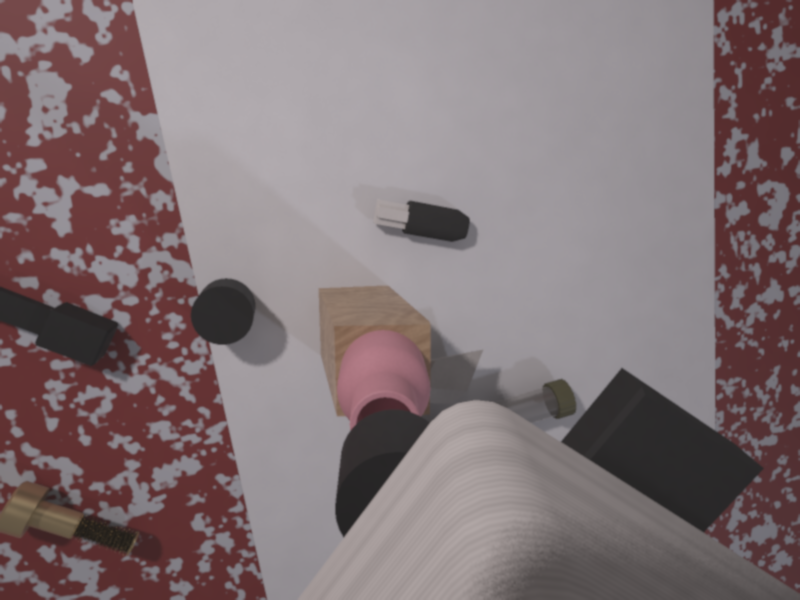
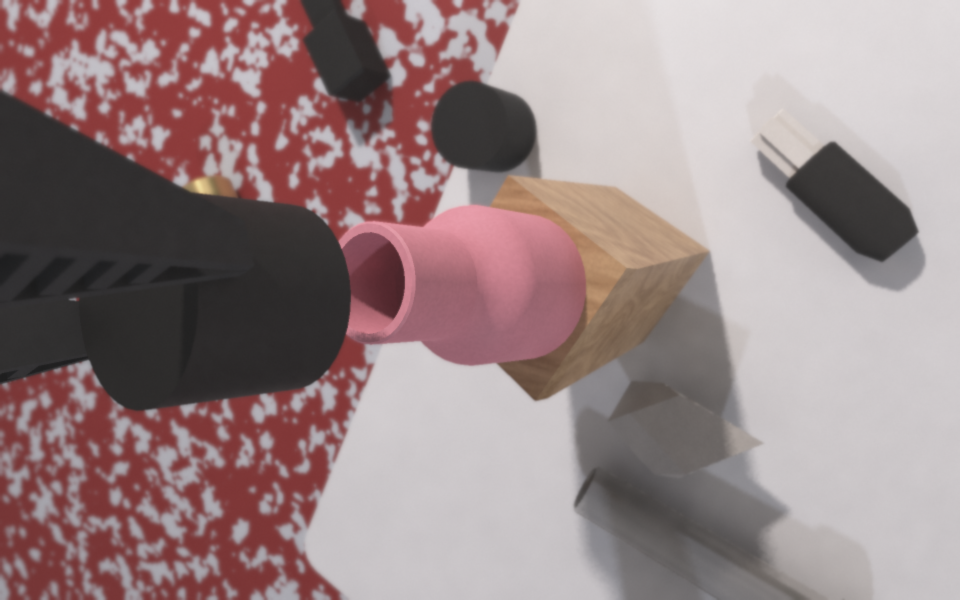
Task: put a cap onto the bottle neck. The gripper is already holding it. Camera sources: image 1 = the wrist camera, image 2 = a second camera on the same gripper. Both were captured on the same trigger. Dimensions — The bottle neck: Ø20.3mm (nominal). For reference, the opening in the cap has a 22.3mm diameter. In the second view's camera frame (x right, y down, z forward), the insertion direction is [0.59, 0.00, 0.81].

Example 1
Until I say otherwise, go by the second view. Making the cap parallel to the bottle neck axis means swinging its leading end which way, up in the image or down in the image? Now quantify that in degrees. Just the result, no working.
0°
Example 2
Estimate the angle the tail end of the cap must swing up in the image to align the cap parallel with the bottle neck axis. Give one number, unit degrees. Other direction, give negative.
0
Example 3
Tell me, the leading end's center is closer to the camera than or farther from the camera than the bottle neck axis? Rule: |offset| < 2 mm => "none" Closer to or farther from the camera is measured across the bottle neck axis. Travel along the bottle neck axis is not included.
none
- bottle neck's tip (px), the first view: x=385, y=424
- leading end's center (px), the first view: x=392, y=457
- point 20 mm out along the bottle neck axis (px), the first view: x=386, y=458
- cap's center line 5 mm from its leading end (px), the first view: x=393, y=467
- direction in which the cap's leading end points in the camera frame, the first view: [-0.05, -0.21, 0.98]
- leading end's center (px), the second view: x=287, y=297
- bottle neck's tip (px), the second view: x=367, y=282
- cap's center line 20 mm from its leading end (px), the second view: x=155, y=298
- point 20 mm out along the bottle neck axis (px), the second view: x=265, y=280
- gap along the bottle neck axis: 16.5 mm
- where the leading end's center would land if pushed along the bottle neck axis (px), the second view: x=368, y=297
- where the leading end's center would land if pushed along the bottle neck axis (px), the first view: x=391, y=429
